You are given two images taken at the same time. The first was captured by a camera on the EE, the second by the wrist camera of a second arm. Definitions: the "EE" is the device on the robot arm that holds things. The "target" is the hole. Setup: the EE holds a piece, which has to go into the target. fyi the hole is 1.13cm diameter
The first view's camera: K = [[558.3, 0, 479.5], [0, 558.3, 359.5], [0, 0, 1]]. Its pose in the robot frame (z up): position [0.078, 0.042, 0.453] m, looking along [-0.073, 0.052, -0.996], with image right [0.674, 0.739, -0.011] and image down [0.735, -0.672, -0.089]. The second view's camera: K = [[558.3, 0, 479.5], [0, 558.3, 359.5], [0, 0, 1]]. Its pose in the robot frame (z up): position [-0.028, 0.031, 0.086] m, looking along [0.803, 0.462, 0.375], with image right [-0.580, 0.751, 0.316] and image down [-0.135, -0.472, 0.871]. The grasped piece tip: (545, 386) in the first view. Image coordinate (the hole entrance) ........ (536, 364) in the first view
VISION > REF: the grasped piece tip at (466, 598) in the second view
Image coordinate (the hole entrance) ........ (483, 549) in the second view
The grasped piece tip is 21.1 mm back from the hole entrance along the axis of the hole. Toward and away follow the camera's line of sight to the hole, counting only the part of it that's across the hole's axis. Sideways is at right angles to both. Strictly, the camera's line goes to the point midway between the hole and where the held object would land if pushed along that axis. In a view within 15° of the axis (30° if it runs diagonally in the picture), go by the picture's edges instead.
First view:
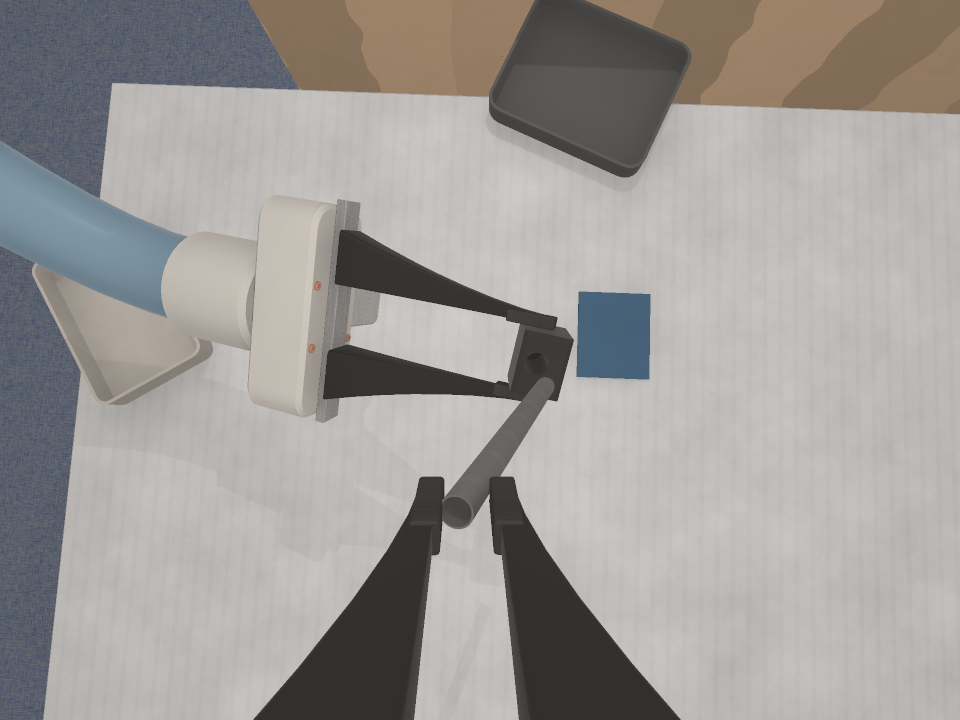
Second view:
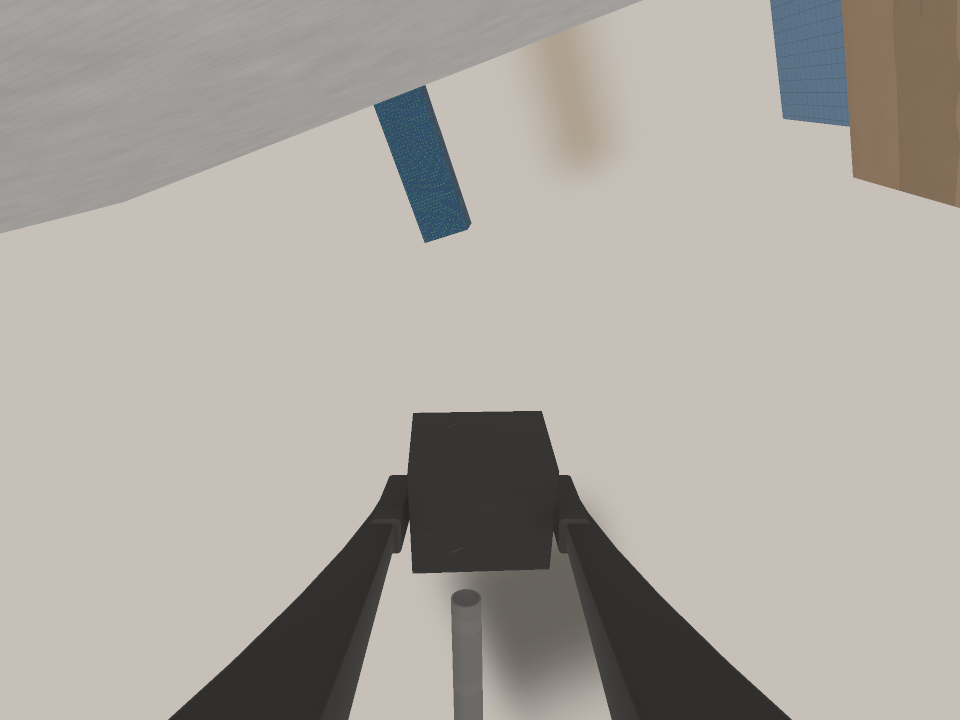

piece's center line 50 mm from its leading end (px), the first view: (524, 415)
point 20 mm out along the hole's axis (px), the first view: (540, 375)
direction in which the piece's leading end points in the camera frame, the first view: [0.26, -0.17, 0.95]
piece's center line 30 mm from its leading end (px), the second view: (468, 692)
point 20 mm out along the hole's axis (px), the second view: (481, 604)
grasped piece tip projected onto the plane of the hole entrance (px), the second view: (466, 540)
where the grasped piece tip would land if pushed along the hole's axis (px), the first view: (540, 373)
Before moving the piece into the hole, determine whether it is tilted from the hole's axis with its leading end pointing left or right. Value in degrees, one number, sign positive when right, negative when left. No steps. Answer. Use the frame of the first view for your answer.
13
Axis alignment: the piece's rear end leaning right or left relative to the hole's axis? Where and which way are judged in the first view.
left
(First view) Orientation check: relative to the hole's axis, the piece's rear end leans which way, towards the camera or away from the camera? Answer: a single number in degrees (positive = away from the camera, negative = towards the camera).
-9
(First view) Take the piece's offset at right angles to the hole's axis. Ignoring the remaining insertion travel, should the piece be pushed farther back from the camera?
No.
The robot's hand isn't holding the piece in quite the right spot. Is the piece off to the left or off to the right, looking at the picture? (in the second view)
It's off to the left.
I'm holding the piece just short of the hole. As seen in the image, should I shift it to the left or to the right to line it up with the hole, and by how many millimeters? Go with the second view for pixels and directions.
To the right, 4 mm
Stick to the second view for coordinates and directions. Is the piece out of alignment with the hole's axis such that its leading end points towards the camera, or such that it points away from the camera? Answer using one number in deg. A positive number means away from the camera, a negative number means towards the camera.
16
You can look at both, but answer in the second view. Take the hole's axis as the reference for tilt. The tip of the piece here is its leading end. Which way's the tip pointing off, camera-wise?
Away from the camera.
